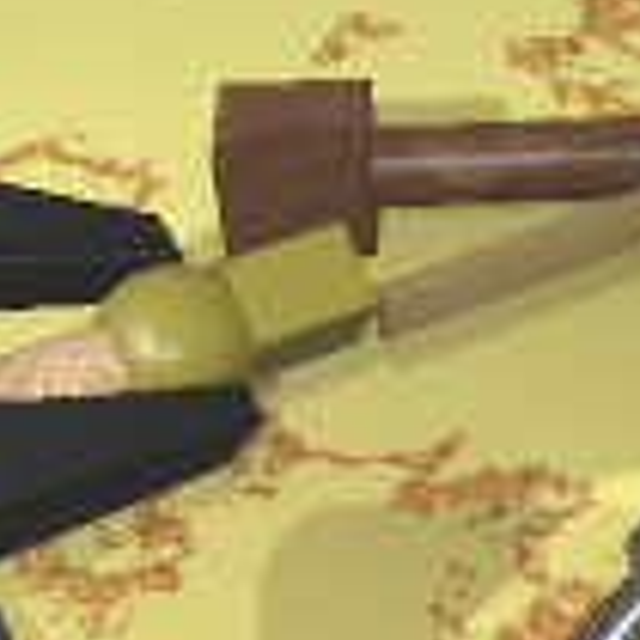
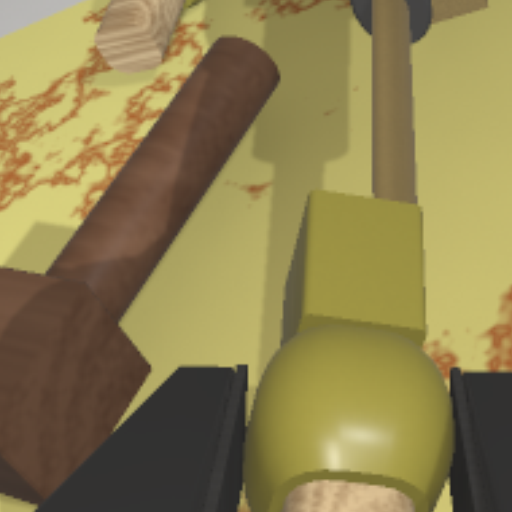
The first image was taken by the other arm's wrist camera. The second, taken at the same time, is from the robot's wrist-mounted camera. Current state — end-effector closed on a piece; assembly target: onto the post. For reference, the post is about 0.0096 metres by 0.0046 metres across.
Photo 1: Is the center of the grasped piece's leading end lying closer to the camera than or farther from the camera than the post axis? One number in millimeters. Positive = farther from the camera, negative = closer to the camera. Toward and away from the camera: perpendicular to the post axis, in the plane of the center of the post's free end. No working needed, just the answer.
1
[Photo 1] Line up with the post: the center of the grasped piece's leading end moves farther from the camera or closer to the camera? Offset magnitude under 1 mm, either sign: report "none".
none
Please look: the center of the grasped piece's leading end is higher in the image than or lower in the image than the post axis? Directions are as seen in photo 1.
Higher
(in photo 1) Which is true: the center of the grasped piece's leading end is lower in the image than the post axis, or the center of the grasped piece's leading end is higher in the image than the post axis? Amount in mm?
Higher, 6 mm
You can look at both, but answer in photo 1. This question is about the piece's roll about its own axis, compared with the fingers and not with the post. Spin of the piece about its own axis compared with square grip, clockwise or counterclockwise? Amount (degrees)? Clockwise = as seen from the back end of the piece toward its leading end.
Clockwise, 11°
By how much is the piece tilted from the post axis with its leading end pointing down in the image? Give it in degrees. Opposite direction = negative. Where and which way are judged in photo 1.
0
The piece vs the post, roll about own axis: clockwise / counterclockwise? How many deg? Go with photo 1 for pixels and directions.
Clockwise, 32°
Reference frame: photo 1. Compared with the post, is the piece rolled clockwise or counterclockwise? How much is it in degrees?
Clockwise, 32°
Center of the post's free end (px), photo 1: (380, 315)
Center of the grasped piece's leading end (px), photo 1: (350, 283)
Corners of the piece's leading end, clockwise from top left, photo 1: (341, 218), (381, 302), (358, 344), (321, 265)
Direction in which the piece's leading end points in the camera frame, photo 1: [0.86, -0.36, 0.36]
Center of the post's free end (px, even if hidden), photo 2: (396, 246)
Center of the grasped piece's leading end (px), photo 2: (351, 248)
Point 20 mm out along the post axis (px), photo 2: (399, 386)
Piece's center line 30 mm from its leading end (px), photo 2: (346, 477)
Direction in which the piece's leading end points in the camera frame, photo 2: [0.00, -0.66, 0.75]
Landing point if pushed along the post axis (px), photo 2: (351, 234)
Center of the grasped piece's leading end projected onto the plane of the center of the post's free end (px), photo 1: (365, 278)
